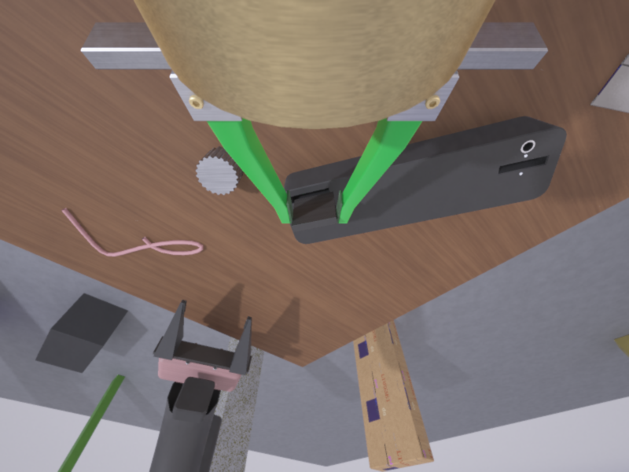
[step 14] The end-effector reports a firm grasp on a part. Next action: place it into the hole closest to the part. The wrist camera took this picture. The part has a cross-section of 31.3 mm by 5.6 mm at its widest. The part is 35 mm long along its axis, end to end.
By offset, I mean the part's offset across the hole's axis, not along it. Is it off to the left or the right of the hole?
right
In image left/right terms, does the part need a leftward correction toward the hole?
Yes
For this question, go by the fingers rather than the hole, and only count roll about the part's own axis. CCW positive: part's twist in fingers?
+14°
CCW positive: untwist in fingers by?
-14°
